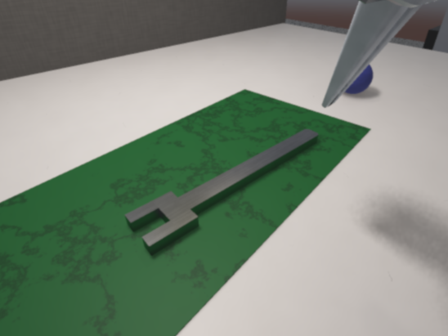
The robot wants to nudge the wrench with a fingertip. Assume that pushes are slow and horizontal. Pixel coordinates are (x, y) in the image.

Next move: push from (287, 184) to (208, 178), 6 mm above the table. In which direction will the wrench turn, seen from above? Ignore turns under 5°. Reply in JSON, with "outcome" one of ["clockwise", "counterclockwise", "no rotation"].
{"outcome": "no rotation"}
